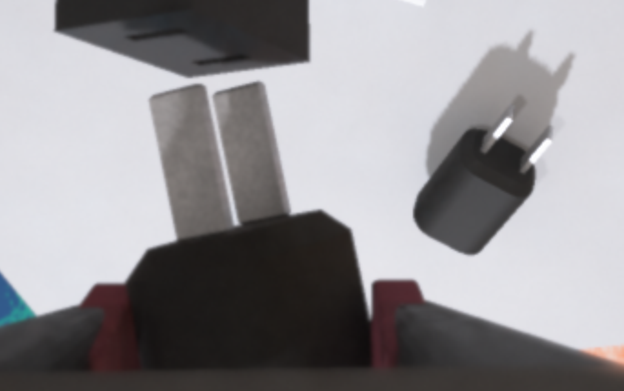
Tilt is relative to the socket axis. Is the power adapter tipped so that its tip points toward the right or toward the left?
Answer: Its tip points toward the left.
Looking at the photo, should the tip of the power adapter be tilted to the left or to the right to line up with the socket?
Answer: To the right.
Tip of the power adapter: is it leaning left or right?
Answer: Left.
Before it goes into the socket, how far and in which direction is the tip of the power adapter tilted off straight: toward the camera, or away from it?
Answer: 7° toward the camera
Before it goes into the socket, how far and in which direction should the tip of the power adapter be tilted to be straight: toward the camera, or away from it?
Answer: 7° away from the camera
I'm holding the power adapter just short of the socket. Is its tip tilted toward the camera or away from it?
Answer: Toward the camera.
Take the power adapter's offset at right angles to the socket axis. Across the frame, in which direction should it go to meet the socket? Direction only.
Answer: left
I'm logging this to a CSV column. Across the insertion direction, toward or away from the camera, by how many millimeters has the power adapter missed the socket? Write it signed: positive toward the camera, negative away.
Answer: -2
